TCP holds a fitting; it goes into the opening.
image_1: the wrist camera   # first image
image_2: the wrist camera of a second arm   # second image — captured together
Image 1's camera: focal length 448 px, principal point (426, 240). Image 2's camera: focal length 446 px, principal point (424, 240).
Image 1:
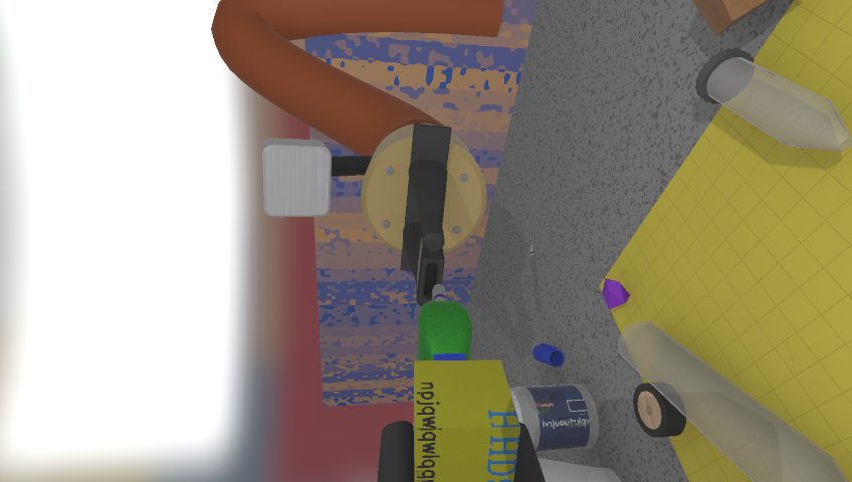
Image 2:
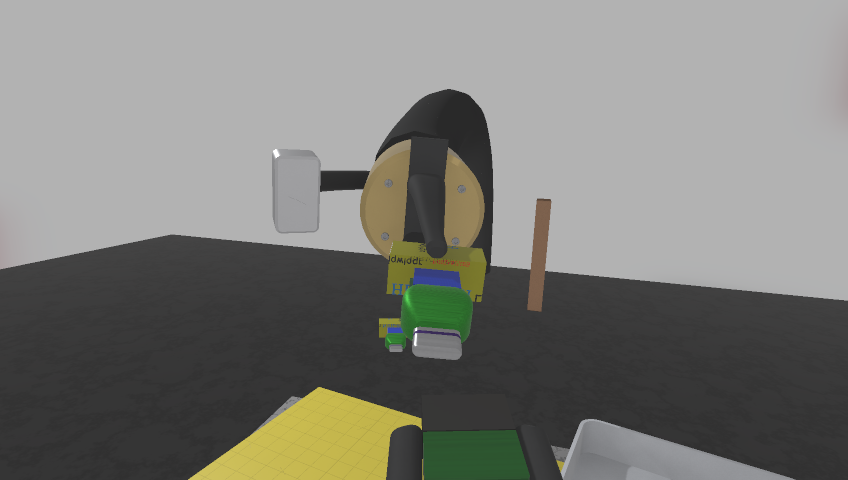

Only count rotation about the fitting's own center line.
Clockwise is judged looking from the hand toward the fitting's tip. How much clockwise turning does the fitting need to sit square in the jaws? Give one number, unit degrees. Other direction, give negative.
0
